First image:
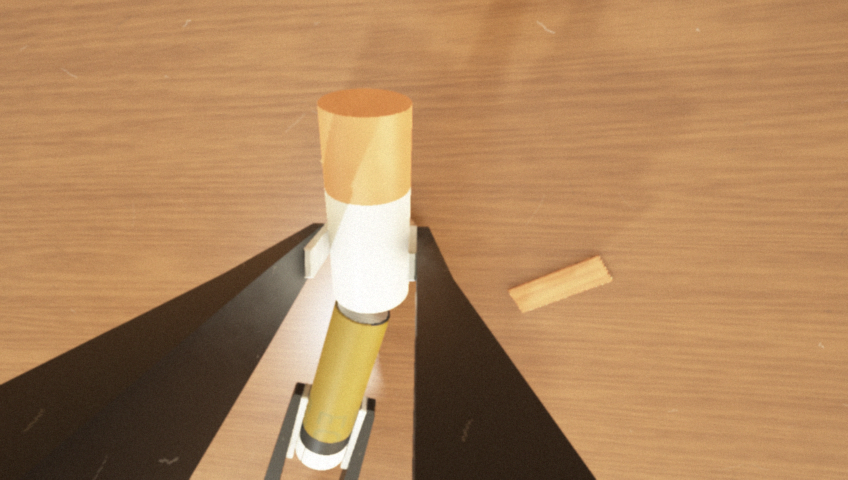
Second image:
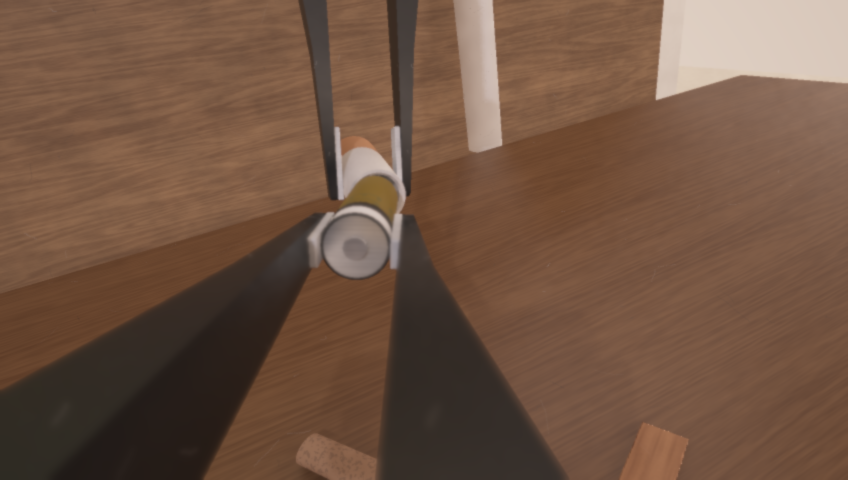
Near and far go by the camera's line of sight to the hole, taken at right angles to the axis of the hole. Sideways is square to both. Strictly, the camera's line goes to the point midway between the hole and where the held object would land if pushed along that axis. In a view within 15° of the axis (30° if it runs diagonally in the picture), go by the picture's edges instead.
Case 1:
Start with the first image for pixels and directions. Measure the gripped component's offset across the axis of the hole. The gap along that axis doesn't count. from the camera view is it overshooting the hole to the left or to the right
to the left

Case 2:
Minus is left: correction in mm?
3 mm

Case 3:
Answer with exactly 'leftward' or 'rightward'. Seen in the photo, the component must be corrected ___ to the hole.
rightward

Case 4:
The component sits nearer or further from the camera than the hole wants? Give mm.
Nearer, 2 mm.

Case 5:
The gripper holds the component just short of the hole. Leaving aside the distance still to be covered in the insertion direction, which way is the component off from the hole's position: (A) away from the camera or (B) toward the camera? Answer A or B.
B

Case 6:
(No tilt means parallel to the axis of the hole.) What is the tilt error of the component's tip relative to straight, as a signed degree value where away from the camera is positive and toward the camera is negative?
+7°

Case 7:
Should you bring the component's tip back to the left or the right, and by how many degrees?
The left, 16°

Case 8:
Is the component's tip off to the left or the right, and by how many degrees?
The right, 16°

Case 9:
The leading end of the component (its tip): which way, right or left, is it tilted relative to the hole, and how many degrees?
Right, 16°
